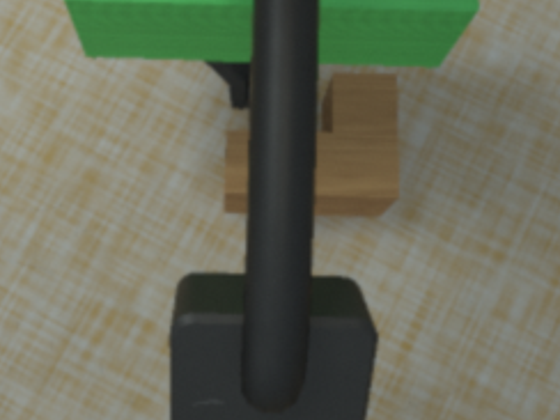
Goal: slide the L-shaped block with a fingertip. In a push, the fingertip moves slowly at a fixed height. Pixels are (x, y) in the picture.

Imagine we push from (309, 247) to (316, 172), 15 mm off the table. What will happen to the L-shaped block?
It slides along with almost no turn.
